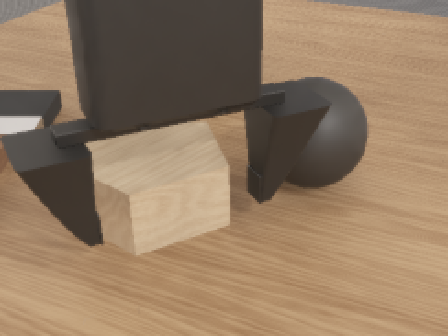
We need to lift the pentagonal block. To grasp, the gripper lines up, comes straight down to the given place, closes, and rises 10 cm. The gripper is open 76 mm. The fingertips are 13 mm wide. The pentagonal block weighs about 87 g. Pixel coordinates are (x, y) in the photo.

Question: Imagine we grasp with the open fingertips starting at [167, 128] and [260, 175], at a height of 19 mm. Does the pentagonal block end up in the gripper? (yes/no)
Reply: no
